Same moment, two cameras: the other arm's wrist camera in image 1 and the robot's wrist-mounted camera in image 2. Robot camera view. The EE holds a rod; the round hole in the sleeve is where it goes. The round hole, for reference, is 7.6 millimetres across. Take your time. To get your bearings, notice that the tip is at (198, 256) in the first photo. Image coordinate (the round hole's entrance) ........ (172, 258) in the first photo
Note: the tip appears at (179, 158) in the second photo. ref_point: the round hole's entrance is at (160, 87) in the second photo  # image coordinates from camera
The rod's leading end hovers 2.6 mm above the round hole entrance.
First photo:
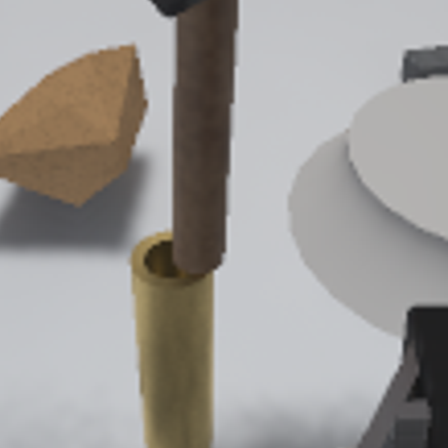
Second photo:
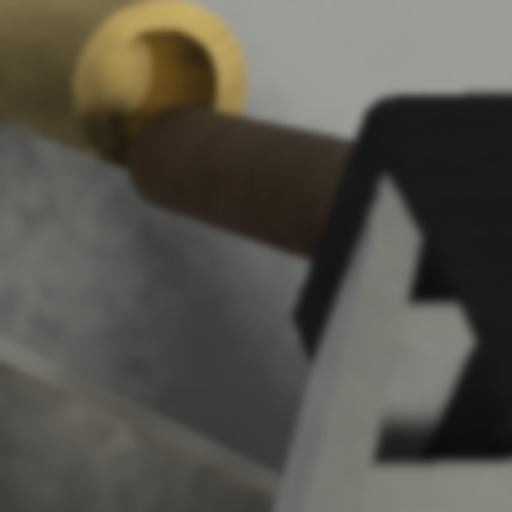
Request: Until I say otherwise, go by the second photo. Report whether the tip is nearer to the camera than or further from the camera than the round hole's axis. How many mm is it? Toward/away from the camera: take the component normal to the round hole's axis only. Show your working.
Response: The second photo: tip at (179, 158), round hole at (160, 87)
The first photo: tip at (198, 256), round hole at (172, 258)
Let g be the gap along the axis, d the offset away from the second photo's camera, and s the offset downward in the second photo
s ≈ 3.9 mm
In the second photo it looks 2.4 mm out along the axis: 0.32 g + 0.95 d - 0.04 s = 2.4
In the first photo it looks 0.2 mm out along the axis: 0.73 g + 0.33 d - 0.6 s = 0.2
Solving: g = 2.7 mm, d = 1.8 mm
So: 1.8 mm further

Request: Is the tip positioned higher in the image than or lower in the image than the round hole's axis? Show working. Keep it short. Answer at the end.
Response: Tip at (179, 158), round hole at (160, 87)
Gap along the axis ≈ 2.6 mm
Pushed straight in, it lands at (166, 153)
Its miss has a component of 61.3 px toward the bottom of the picture
Scale that way ≈ 15.87 px/mm
Offset = 61.3 / 15.87 = 3.9 mm
So: Lower

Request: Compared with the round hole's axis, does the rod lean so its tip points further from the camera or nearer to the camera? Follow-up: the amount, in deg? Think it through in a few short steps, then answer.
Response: If it were straight, the rod would be seen about 20° from end-on
It's seen about 22° from end-on
Its tail end leans 22 - 20 = 2° further from the camera, so its tip points nearer to the camera
So: 2° nearer
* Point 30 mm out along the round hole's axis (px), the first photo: (167, 65)
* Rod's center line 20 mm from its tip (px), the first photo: (202, 126)
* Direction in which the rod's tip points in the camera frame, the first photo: [-0.06, 0.64, 0.77]
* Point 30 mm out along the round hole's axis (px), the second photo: (353, 136)
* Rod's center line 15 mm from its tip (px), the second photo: (280, 186)
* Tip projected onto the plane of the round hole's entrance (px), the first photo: (198, 271)

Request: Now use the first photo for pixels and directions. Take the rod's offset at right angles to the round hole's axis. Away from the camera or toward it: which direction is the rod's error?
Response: Toward the camera.

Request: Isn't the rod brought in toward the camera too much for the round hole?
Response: Yes
